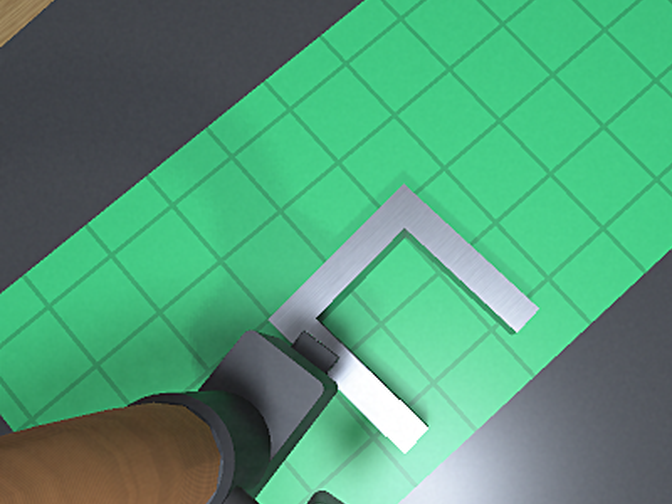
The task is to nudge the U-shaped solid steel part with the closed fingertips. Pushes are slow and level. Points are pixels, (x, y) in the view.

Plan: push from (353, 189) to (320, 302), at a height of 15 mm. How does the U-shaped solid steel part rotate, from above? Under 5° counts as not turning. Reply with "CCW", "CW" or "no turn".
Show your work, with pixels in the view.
In the view, it goes mostly down.
The center of mass is at (391, 303).
The push's line passes left of the center of mass.
Pushing down, left of the center of mass, turns it counterclockwise.
Answer: CCW
